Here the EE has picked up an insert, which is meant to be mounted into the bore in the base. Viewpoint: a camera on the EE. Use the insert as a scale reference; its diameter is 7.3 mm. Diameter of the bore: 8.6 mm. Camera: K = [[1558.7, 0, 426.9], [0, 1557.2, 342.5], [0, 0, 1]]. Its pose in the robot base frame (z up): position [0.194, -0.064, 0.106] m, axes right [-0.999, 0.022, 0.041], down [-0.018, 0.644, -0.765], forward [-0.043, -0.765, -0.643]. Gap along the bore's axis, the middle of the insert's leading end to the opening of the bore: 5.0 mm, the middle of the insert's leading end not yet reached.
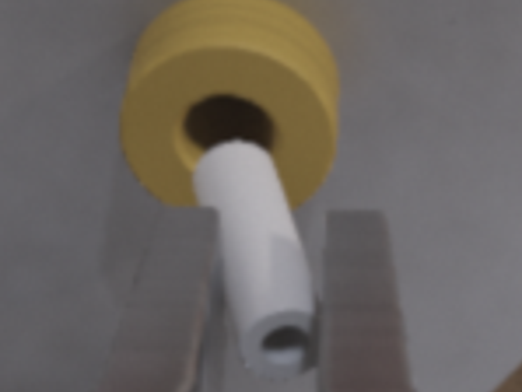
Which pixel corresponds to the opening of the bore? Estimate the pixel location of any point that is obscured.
[227, 139]

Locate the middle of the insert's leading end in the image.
[234, 177]

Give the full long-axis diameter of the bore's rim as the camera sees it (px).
95 px

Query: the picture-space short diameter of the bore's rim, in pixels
79 px

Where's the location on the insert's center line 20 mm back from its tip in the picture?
[276, 315]

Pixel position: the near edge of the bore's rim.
[233, 99]

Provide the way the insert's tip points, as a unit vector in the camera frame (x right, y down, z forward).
[-0.26, -0.62, 0.74]

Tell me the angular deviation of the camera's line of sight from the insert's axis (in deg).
34.2 degrees

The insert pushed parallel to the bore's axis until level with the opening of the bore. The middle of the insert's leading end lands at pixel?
[238, 146]

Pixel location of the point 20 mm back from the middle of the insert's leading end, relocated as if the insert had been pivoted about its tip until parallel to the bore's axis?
[215, 320]

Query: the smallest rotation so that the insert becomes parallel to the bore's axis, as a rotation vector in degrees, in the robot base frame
[-1, 0, -14]

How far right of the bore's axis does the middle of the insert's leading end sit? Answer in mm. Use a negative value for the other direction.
1.0

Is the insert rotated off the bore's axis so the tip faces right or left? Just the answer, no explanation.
Left

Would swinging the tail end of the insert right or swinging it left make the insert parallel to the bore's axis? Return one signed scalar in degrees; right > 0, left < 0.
-13.4

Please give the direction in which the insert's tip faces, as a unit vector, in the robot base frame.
[0.24, -0.97, -0.01]

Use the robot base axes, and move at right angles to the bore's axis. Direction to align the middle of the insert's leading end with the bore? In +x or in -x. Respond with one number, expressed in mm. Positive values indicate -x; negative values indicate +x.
-0.9

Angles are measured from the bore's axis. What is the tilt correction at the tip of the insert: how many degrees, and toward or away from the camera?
2.7° toward the camera

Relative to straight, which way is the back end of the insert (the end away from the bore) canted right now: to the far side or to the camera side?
Camera side

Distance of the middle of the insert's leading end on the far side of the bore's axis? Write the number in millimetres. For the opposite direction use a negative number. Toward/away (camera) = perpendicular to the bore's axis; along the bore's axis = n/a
0.6

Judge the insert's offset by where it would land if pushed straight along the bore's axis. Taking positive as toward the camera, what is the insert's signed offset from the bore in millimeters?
-0.6 mm

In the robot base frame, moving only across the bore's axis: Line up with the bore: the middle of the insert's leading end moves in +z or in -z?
+z
